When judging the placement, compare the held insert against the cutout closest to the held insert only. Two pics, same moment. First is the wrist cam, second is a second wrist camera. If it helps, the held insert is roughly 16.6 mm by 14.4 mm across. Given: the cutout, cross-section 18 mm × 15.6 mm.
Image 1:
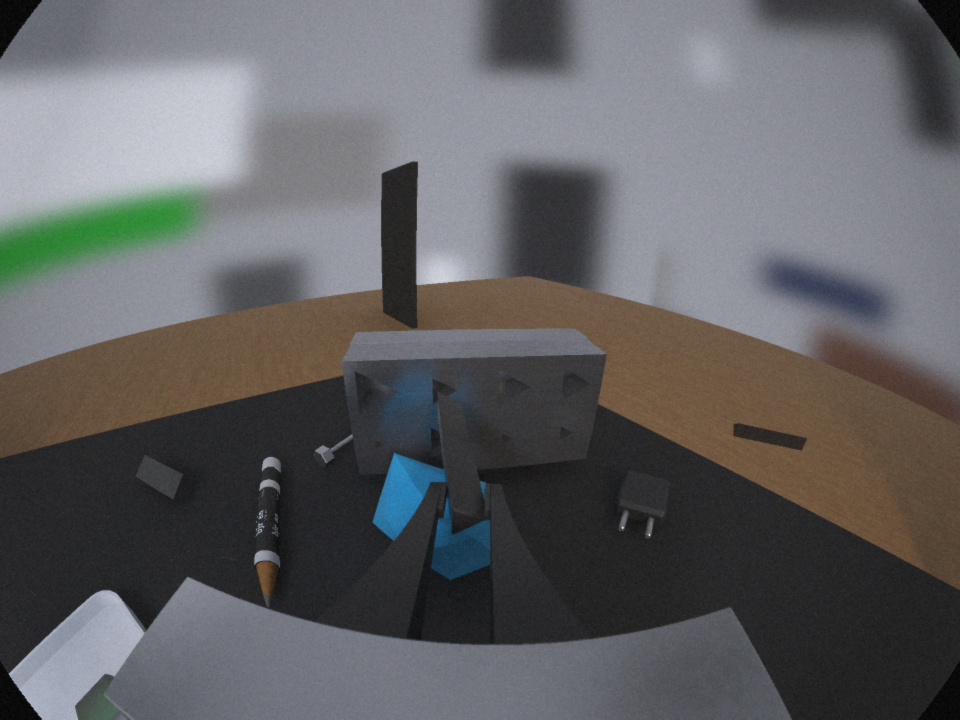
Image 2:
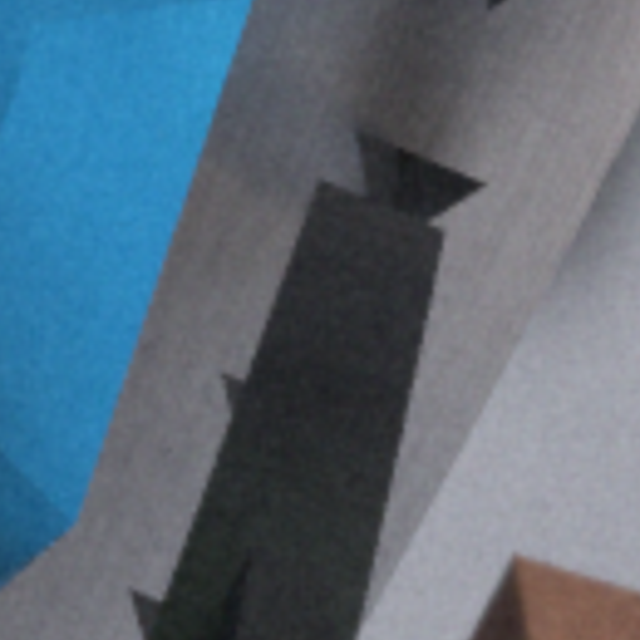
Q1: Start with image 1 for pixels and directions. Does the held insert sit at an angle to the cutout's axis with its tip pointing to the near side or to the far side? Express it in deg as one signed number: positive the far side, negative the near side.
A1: 0
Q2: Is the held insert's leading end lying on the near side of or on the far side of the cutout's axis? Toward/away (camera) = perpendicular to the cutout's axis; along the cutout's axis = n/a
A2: Far side
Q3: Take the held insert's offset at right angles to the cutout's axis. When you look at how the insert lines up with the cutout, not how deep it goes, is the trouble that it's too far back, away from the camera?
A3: Yes
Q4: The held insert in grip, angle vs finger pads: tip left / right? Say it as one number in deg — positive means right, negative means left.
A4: -10
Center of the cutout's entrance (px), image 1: x=440, y=390
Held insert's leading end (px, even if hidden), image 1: x=445, y=402
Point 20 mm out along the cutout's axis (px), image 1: x=442, y=406
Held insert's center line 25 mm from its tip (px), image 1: x=448, y=424
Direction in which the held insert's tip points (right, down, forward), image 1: [-0.16, -0.37, 0.92]
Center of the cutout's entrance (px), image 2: x=407, y=190
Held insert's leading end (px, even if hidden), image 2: x=369, y=232
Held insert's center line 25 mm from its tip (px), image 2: x=337, y=340
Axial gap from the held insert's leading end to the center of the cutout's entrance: 0.010 m
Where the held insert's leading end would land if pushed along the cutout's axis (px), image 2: x=380, y=194
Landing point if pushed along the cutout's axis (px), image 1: x=444, y=394
